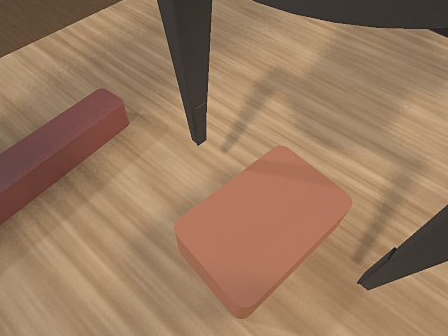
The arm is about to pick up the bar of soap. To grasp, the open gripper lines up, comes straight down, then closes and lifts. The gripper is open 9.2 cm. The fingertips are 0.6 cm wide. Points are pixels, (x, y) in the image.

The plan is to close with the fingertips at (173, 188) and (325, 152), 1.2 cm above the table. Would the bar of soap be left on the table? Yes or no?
Yes
